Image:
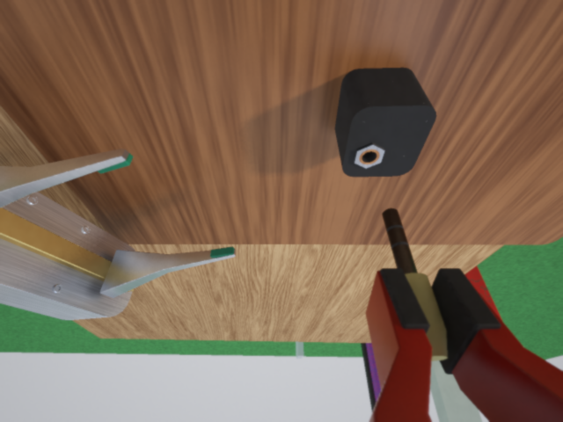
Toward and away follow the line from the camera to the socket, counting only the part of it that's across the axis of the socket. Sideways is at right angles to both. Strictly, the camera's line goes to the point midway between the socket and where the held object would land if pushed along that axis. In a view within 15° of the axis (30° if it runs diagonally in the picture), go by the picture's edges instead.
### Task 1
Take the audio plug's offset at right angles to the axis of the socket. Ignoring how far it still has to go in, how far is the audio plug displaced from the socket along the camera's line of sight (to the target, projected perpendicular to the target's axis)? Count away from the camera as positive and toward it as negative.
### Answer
+1 mm

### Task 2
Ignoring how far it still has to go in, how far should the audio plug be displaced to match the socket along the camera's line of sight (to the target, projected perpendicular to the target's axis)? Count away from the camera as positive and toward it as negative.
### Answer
-1 mm

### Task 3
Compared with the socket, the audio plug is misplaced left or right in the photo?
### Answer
Right

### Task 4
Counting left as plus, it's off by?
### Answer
-2 mm

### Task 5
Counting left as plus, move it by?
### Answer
2 mm
